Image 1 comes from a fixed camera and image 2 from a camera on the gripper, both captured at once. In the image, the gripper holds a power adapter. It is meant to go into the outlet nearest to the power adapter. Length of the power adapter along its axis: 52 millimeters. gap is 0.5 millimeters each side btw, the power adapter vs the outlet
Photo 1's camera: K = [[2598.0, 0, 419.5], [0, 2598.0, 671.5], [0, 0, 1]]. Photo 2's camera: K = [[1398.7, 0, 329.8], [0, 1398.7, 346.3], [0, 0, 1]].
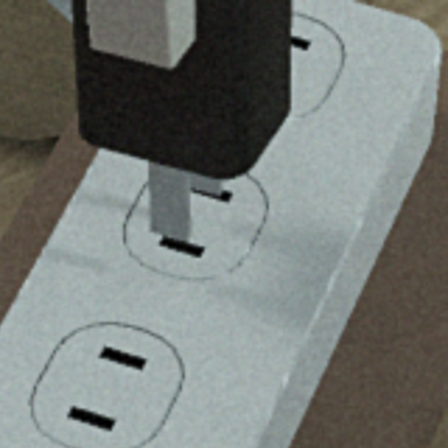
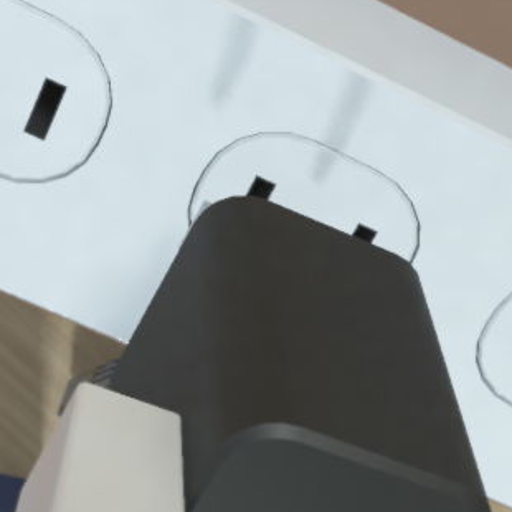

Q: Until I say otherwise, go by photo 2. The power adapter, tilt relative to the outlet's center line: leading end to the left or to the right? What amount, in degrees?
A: 9° left
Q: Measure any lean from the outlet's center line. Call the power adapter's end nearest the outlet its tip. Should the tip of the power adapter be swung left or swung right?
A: It should be swung right.
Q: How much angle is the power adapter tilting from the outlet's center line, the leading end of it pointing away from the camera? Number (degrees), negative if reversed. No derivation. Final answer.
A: +2
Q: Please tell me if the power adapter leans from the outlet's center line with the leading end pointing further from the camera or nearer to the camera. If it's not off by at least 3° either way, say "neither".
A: neither
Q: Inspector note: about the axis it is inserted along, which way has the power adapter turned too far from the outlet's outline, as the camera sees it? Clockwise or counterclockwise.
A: clockwise
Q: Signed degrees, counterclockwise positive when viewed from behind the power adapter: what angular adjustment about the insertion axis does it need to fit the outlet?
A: +2
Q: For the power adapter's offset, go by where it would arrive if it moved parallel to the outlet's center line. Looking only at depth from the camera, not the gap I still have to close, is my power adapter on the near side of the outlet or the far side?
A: It's on the near side.
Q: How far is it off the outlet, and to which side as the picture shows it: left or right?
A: 5.4 mm to the left
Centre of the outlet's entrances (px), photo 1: (196, 218)
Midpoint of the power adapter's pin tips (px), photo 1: (187, 212)
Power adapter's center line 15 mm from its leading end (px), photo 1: (185, 134)
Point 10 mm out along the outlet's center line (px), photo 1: (196, 175)
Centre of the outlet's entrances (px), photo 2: (303, 228)
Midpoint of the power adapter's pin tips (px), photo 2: (250, 246)
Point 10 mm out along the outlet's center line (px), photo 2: (297, 276)
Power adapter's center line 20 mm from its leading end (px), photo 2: (265, 353)
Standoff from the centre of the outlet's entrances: 7.2 mm
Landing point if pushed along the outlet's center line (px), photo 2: (257, 212)
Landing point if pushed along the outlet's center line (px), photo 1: (187, 243)
